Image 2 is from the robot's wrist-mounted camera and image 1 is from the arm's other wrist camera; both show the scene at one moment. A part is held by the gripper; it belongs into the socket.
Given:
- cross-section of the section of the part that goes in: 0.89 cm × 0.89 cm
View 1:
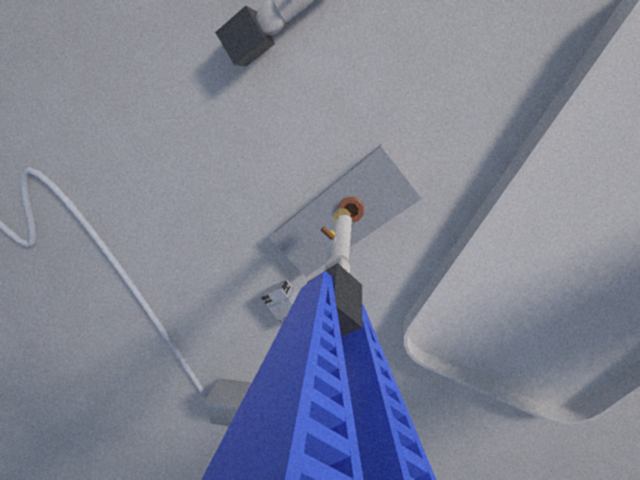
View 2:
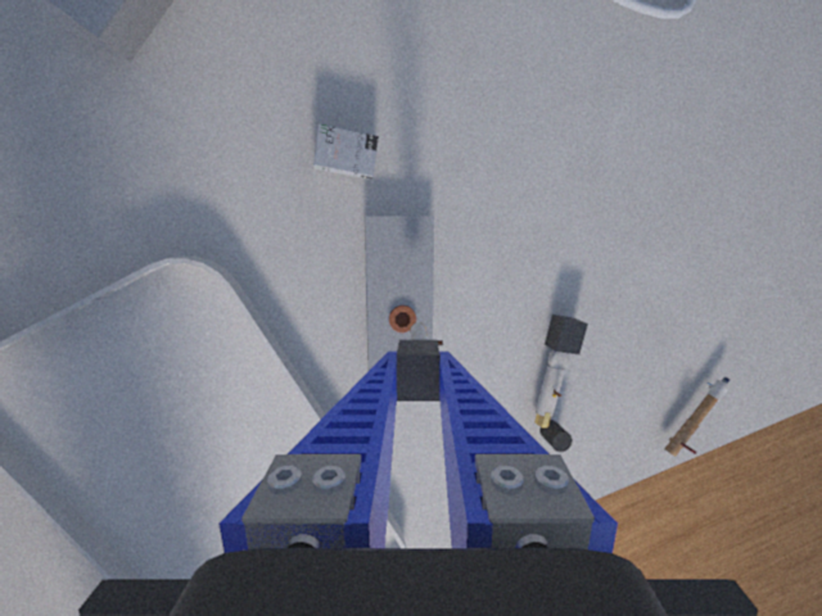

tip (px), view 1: [342, 215]
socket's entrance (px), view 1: [350, 210]
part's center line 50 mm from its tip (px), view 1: [335, 275]
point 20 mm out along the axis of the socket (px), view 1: [346, 223]
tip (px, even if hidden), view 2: [418, 330]
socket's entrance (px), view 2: [402, 319]
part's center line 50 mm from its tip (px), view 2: [418, 357]
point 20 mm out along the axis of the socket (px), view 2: [408, 328]
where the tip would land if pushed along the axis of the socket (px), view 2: [411, 321]
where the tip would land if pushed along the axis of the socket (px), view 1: [347, 203]
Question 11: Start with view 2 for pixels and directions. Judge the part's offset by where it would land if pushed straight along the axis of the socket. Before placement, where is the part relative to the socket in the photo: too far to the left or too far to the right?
It's too far to the right.
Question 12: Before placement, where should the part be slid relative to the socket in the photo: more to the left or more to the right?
It should be slid more to the left.
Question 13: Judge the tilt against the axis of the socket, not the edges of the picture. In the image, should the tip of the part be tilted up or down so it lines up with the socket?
up
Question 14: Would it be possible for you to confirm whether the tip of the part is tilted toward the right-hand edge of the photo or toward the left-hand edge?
It is tilted toward the right-hand edge.
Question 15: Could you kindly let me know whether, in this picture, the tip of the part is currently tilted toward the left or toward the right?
The tip is tilted toward the right.
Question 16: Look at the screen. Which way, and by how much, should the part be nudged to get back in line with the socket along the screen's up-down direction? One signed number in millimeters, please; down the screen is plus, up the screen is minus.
-1 mm
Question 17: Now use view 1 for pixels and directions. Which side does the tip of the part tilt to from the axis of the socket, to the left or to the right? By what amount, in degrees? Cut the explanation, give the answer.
left, 8°
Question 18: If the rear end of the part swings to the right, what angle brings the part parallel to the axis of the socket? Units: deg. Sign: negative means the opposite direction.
-8
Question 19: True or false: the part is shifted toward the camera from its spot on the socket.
True
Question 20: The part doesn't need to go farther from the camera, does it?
Yes, it does.
